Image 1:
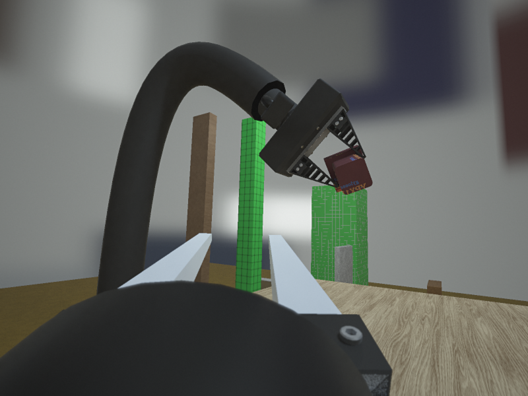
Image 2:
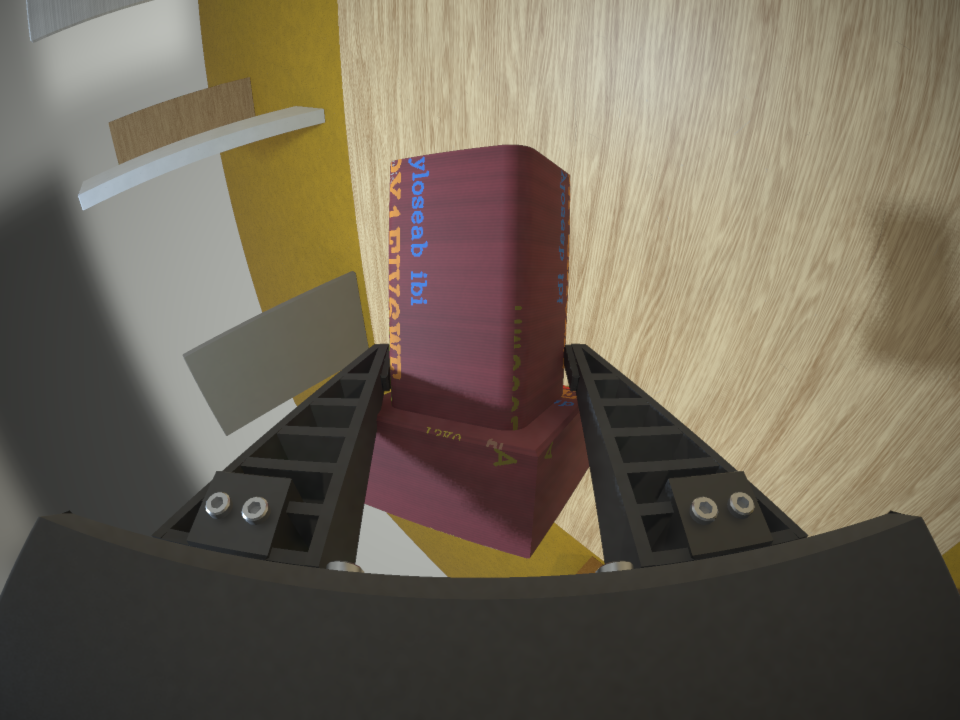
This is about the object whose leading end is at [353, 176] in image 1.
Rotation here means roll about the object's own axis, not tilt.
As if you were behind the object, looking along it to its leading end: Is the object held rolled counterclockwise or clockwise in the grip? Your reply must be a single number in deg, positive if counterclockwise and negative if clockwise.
+28
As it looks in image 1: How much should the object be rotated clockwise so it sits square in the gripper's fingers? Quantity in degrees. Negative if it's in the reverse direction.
-28
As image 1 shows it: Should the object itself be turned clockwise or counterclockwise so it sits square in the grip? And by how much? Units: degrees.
Counterclockwise, 28°
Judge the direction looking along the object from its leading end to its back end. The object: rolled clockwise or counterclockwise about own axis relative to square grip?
Clockwise
